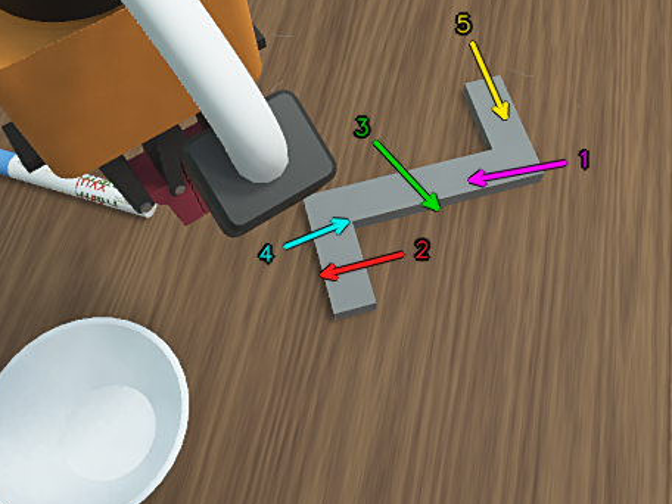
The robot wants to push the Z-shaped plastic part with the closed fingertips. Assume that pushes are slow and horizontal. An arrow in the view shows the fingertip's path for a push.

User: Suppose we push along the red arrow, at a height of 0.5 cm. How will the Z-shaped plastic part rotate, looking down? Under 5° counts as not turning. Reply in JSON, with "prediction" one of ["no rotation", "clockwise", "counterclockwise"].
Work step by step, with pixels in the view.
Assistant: The push goes from [401, 254] to [322, 274].
In the view, it goes mostly left.
The center of mass is at [423, 188].
The push's line passes below the center of mass.
Pushing left, below the center of mass, turns it clockwise.
Answer: {"prediction": "clockwise"}
